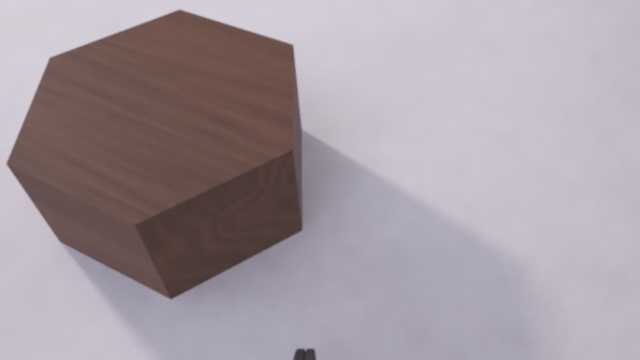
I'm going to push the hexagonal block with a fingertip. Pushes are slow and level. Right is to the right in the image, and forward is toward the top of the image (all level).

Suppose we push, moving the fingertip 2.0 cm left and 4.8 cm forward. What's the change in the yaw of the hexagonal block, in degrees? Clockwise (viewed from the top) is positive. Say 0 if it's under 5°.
-6
